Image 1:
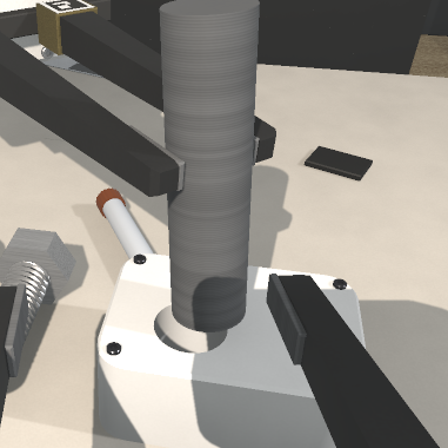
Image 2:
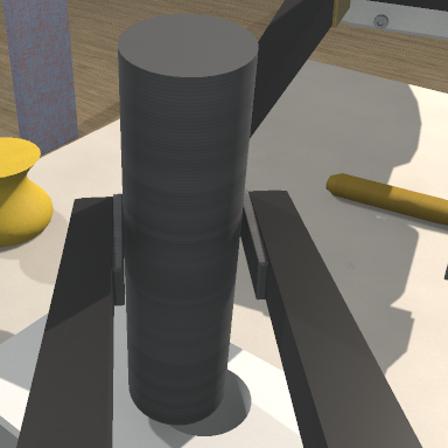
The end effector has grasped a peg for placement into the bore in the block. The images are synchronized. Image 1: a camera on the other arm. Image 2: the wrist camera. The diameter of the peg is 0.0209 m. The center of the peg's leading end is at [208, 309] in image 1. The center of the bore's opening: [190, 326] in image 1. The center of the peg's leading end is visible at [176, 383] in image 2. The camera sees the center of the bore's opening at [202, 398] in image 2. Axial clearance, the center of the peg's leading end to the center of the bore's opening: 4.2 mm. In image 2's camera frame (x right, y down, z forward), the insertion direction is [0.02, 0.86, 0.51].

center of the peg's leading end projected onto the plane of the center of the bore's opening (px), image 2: [177, 397]

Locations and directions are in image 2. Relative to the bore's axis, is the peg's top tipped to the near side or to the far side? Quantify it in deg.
near side, 7 degrees

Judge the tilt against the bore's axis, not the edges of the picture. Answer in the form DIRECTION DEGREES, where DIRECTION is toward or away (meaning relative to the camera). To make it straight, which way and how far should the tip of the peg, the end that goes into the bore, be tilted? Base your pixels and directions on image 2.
toward 7
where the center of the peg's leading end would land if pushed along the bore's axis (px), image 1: [207, 320]
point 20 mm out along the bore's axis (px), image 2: [203, 328]
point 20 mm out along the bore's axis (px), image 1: [196, 271]
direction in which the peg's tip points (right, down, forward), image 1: [0.07, 0.82, 0.56]
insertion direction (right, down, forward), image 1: [-0.01, 0.77, 0.64]
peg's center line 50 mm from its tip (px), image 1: [208, 141]

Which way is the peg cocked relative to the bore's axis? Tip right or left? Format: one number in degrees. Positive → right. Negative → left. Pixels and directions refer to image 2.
-2

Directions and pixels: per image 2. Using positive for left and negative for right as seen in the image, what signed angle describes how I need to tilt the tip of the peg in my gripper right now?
-2°
